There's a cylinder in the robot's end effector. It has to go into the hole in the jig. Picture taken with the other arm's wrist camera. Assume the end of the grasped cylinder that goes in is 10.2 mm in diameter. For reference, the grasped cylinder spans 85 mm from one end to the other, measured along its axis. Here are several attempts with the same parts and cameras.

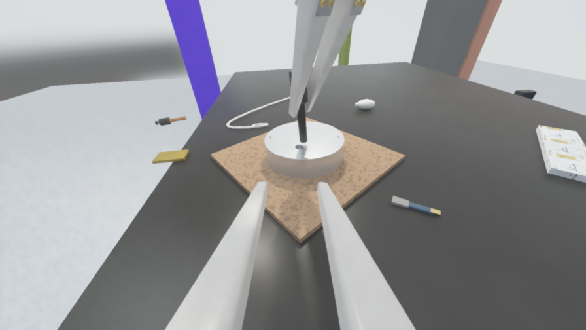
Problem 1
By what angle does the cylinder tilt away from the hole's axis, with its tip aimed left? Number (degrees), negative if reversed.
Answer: -4.1
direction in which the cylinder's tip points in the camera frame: [0.11, 0.81, 0.58]

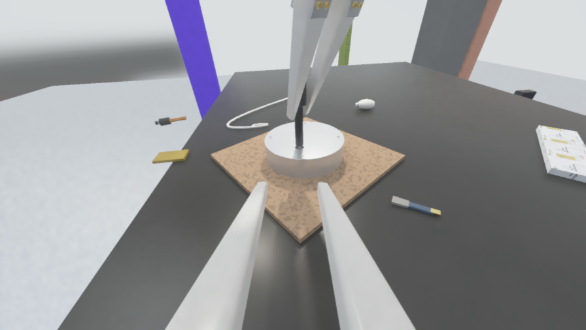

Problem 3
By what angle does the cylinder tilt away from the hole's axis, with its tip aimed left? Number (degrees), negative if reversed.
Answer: 0.0
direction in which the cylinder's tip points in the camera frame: [0.04, 0.82, 0.58]

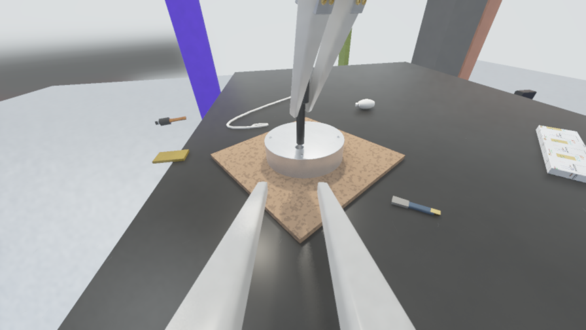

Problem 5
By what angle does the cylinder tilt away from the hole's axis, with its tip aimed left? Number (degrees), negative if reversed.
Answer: 1.8
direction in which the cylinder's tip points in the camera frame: [0.01, 0.85, 0.53]

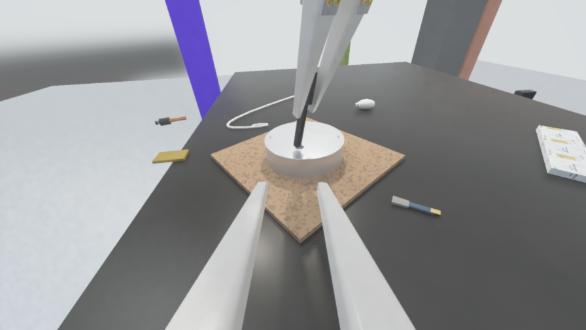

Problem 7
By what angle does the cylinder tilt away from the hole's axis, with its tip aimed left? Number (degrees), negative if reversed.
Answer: 10.3
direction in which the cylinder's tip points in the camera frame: [-0.14, 0.89, 0.44]

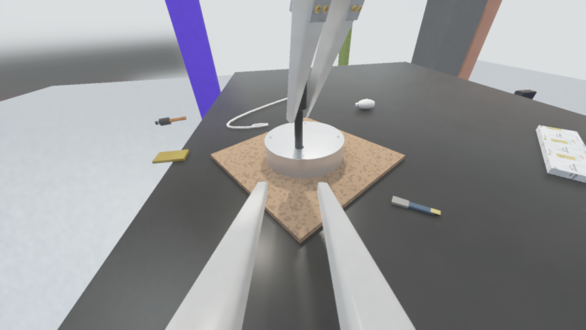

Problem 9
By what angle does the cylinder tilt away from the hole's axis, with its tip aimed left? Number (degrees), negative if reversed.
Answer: 1.1
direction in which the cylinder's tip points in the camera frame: [0.02, 0.80, 0.60]

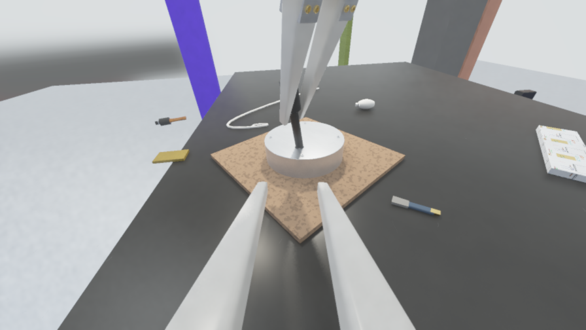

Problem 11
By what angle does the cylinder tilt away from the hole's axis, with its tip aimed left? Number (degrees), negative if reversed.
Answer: -6.7
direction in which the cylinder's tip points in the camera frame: [0.16, 0.71, 0.69]

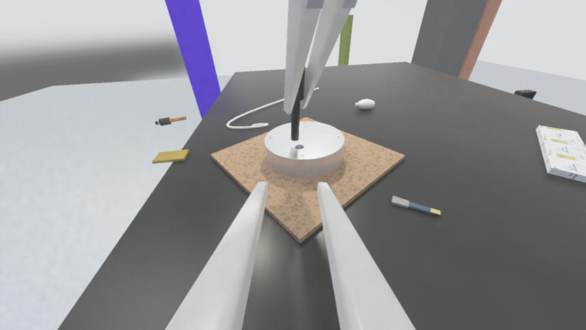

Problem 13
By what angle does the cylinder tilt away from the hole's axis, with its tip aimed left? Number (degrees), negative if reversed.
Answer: 3.1
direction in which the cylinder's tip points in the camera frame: [-0.01, 0.81, 0.59]

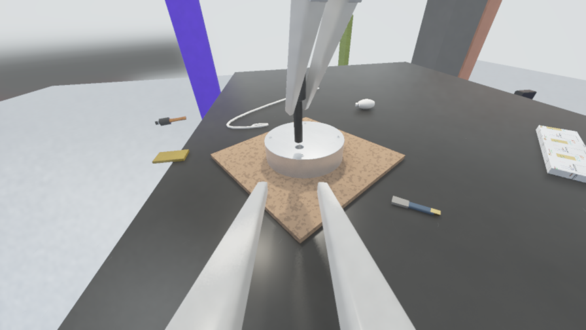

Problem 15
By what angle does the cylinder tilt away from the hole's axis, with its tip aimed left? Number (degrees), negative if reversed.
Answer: 0.0
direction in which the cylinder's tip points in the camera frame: [0.04, 0.82, 0.58]
